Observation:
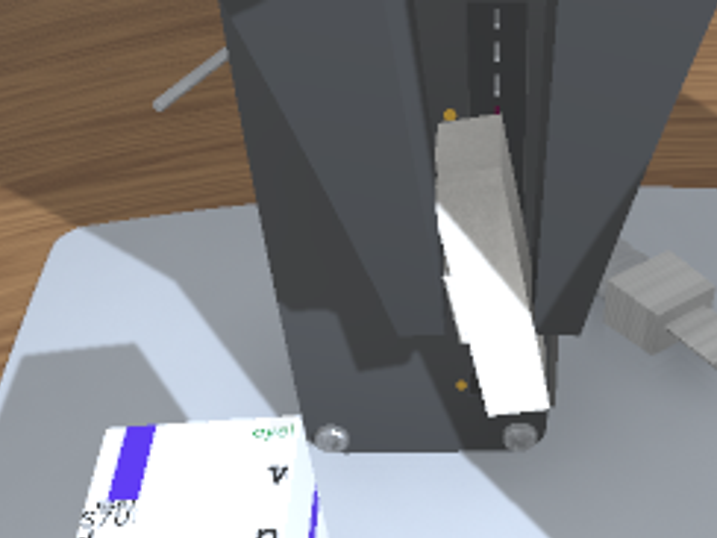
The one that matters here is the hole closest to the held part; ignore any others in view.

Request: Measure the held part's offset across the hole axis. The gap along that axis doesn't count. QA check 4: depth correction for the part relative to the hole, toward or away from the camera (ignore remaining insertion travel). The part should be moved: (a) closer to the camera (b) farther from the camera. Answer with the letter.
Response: a
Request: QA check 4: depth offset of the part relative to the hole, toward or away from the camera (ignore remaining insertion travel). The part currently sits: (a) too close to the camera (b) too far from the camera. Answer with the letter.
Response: b
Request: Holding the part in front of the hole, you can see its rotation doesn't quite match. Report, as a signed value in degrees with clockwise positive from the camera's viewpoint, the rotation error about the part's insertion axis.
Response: -10 degrees
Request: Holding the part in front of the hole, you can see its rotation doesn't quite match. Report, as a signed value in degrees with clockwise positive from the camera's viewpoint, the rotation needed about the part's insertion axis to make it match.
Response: +10 degrees
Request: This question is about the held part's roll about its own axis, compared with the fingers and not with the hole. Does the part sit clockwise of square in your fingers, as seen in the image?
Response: No
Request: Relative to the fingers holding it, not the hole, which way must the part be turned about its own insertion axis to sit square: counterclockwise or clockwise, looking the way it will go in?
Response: Clockwise
